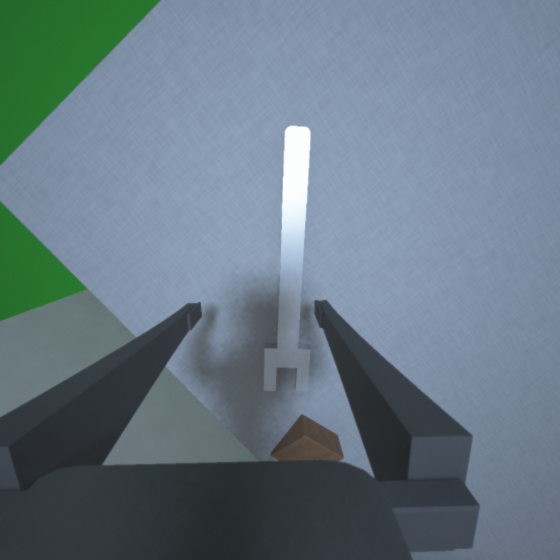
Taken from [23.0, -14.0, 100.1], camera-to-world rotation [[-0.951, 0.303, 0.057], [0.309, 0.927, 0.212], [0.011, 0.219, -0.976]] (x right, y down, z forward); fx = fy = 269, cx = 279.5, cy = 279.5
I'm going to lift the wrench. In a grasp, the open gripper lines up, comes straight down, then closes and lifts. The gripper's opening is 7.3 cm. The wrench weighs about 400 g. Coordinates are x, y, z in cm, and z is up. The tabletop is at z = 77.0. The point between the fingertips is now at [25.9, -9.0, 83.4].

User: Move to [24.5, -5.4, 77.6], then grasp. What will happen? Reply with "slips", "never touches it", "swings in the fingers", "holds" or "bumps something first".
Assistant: holds
